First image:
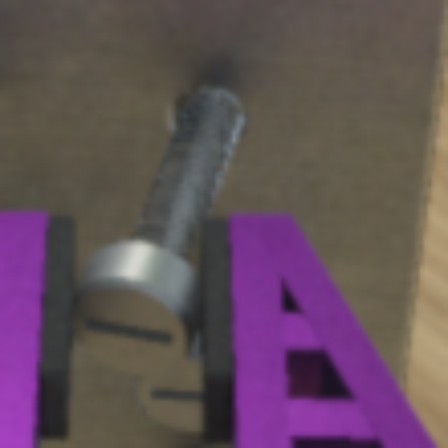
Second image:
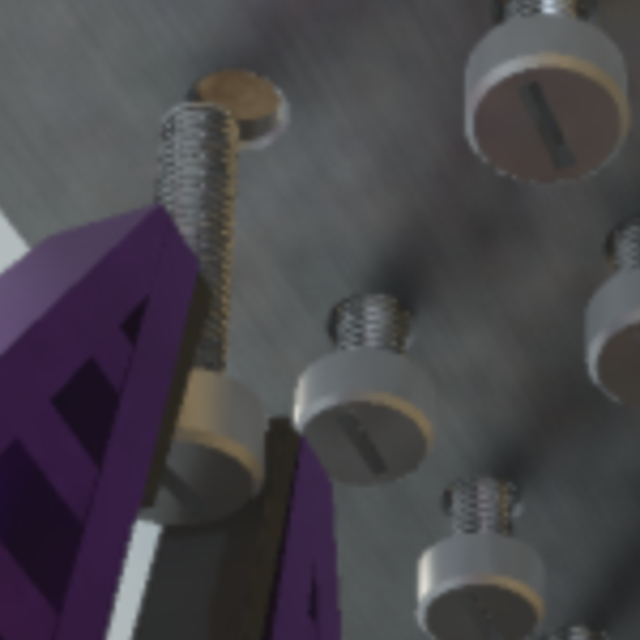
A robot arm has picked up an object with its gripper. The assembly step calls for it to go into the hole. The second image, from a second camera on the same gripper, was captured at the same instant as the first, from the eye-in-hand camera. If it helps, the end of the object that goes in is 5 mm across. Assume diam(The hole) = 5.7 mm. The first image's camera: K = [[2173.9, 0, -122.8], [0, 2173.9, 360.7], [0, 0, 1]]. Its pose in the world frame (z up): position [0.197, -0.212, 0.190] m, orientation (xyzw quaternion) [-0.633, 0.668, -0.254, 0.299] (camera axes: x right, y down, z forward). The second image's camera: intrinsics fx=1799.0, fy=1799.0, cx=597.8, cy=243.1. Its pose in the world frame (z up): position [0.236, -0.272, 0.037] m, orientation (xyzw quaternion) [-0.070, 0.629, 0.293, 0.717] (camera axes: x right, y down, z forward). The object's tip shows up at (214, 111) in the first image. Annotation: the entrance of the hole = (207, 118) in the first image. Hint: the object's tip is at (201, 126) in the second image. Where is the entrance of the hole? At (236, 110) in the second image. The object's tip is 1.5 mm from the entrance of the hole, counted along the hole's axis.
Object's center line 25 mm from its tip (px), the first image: (134, 316)
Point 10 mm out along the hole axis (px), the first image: (195, 197)
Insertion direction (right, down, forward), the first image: [0.20, -0.69, 0.69]
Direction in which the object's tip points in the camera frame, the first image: [0.34, -0.67, 0.66]
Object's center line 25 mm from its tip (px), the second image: (175, 459)
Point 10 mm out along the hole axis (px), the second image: (217, 213)
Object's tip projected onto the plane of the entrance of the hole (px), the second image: (204, 111)
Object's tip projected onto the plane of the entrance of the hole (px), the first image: (216, 99)
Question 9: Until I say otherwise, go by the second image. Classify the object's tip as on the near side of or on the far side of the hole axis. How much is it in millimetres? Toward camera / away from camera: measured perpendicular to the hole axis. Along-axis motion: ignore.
Far side, 0.6 mm
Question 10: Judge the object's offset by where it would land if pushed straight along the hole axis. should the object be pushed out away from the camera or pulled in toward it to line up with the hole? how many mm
pulled in toward the camera, 0.6 mm
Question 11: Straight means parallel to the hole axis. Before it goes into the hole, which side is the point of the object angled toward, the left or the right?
It's angled toward the left.
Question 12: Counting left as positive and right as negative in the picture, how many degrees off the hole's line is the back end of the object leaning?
-5°
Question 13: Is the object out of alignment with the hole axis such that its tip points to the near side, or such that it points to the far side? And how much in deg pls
Near side, 7 degrees
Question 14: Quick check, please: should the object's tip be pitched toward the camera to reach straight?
No
